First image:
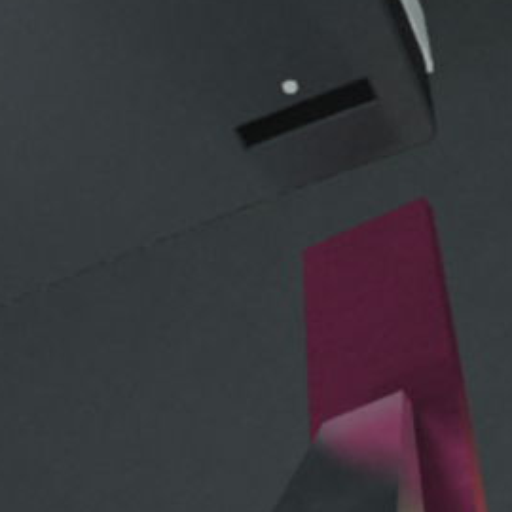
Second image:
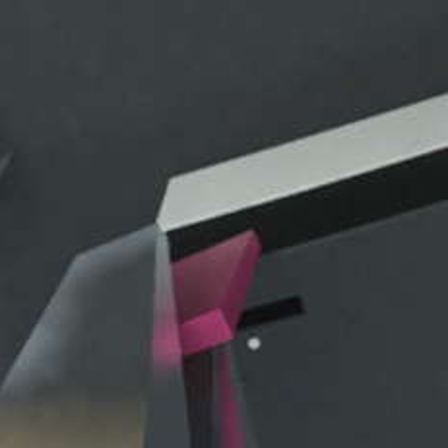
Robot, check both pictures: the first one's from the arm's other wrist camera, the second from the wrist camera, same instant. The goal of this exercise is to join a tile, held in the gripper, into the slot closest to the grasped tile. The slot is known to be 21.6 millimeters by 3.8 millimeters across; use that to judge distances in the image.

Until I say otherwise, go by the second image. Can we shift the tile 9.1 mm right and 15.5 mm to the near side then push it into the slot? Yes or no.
No. That move goes the wrong way. Tilt the tile's back end 5° right and 13° to the far side, pivoting on its tip. Twist it 8° clockwise, as seen from its back end. Shift the tile 9.1 mm right and 15.5 mm to the far side. Then slide it straight in.
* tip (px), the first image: (366, 228)
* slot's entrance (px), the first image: (305, 114)
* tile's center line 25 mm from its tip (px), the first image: (380, 368)
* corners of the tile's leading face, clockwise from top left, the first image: (302, 249), (423, 195), (432, 208), (313, 260)
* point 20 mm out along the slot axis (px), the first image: (292, 182)
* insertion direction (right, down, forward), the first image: [-0.02, -0.66, 0.75]
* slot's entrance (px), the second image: (246, 320)
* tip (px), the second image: (201, 261)
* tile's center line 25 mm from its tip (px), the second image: (178, 295)
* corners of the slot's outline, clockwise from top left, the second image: (189, 325), (298, 297), (303, 313), (196, 342)
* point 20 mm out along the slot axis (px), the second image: (245, 377)
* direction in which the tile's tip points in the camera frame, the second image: [0.20, -0.04, 0.98]
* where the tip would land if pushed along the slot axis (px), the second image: (203, 243)
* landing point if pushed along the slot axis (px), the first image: (366, 200)

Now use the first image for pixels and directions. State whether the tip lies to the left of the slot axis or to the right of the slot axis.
right

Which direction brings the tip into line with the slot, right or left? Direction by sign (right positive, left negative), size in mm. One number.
-10.8
